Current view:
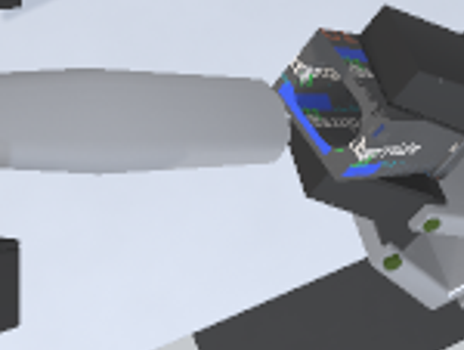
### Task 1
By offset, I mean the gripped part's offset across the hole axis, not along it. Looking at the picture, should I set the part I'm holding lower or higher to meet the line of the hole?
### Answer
higher
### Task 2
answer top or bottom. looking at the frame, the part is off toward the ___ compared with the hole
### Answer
bottom
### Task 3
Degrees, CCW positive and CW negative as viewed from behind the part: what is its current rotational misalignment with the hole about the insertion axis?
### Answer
-24°
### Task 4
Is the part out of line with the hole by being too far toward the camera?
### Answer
Yes
